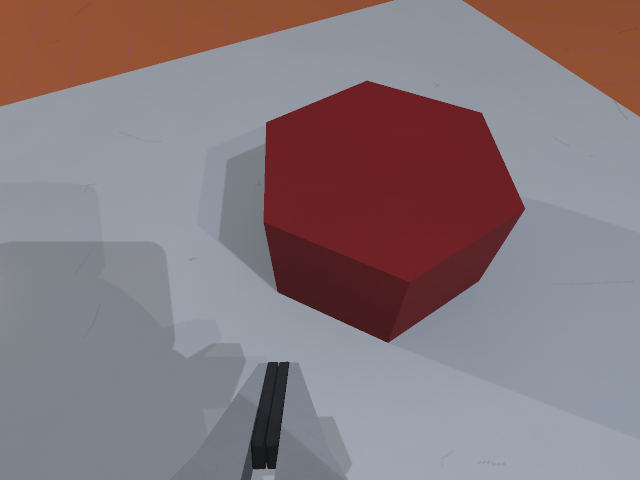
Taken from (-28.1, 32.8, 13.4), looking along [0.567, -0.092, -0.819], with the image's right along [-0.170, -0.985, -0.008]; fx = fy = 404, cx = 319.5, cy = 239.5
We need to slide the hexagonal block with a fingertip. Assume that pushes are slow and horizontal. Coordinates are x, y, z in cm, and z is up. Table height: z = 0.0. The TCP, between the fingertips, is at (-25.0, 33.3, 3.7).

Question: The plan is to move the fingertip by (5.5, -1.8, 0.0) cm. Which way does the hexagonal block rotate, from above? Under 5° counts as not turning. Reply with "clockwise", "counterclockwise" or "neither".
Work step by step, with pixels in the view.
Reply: The push goes from (279, 371) to (316, 191).
In the view, it goes mostly up.
The center of mass is at (376, 204). Projected to the push's height, it's at (381, 175).
The push's line passes left of the center of mass.
Pushing up, left of the center of mass, turns it clockwise.
Answer: clockwise

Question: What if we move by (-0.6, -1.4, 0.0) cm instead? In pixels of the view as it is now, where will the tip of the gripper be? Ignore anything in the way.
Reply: (340, 387)

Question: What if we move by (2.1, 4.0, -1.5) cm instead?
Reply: (139, 340)
